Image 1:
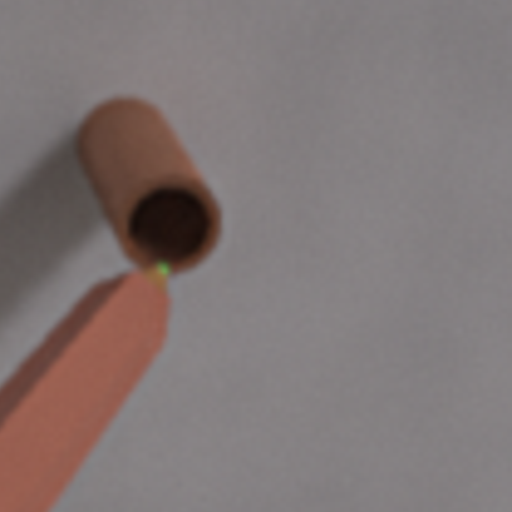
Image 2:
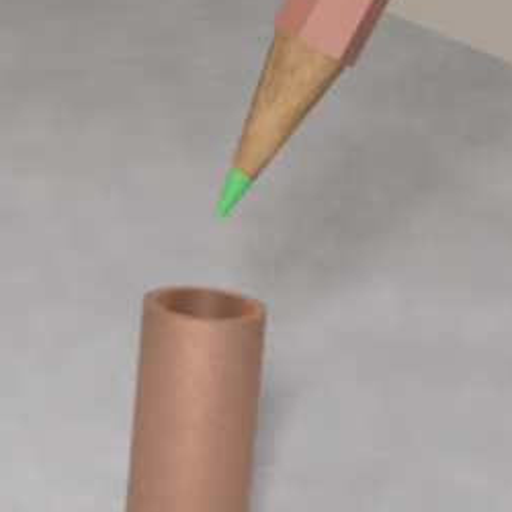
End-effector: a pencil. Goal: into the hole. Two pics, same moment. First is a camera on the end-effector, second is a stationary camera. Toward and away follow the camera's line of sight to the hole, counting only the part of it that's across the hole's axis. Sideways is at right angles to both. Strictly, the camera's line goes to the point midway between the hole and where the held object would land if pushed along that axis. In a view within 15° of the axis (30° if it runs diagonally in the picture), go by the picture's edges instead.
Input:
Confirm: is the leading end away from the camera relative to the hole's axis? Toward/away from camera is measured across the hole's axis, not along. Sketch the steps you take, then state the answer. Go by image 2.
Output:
Image 2: leading end at [219, 215], hole at [205, 304]
Image 1: leading end at [163, 270], hole at [169, 225]
Let g be the gap along the axis, d the offset away from image 2's camera, and s the offset to the right in image 2
s ≈ 0.7 mm
In image 2 it looks 8.8 mm out along the axis: 0.96 g + 0.28 d = 8.8
In image 1 it looks -2.9 mm across the axis (right is positive): -0.94 d - 0.35 s = -2.9
Solving: g = 8.3 mm, d = 2.8 mm
Final answer: Yes
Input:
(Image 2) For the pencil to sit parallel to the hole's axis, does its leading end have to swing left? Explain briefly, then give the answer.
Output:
Leading end at [219, 215]
20 mm back along its center line: [315, 39]
If it were straight, that would be at [237, 18]
The difference has a component of 80.4 px right
At about 10.12 px/mm, that's 80.4 / 10.12 = 7.9 mm
Its tail end leans asin(7.9 / 20) = 23° that way, so its leading end points left
Final answer: No
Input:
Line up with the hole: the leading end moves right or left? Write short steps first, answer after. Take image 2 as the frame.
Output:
Leading end at [219, 215], hole at [205, 304]
Gap along the axis ≈ 8.4 mm
Pushed straight in, it lands at [212, 296]
Its miss has a component of 6.6 px right
Scale that way ≈ 10.07 px/mm
Offset = 6.6 / 10.07 = 0.7 mm
Final answer: Left
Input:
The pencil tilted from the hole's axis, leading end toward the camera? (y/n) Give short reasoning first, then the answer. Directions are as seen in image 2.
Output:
If it were straight, the pencil would be seen about 76° from end-on
It's seen about 84° from end-on
Its tail end leans 84 - 76 = 8° away from the camera, so its leading end points toward the camera
Final answer: Yes
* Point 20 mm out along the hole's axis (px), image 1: [209, 300]
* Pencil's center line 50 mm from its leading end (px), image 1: [60, 400]
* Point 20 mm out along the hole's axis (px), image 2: [222, 106]
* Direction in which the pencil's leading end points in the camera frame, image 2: [-0.48, 0.88, 0.02]
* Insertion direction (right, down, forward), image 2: [-0.08, 0.99, 0.11]
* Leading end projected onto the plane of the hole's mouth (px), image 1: [148, 240]
